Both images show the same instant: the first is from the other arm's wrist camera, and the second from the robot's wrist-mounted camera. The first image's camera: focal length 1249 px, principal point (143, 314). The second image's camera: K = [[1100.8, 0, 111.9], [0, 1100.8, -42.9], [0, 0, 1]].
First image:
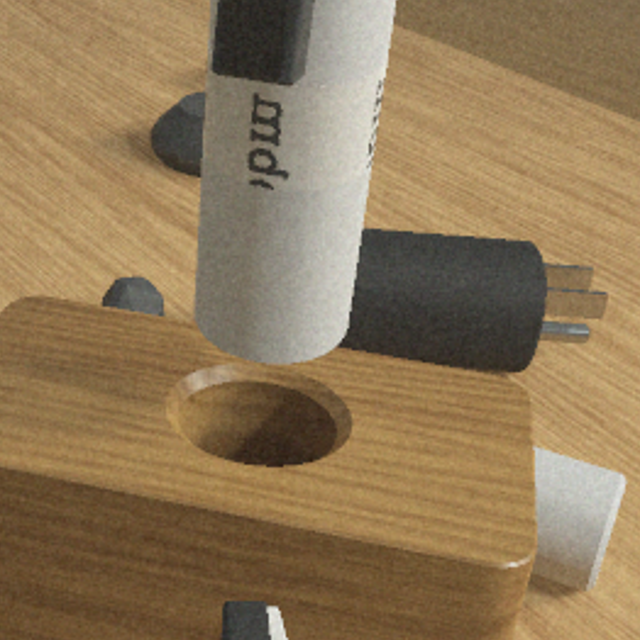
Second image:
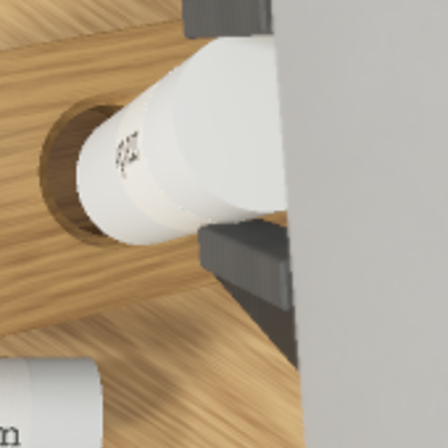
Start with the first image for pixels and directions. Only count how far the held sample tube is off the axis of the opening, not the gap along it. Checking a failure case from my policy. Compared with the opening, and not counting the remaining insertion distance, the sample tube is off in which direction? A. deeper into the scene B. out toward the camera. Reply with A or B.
A
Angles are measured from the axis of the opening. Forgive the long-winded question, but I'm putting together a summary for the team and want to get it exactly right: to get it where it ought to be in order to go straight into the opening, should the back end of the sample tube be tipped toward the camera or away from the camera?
Away
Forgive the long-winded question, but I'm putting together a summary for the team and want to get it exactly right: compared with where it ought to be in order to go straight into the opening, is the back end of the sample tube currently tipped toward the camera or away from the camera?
Toward
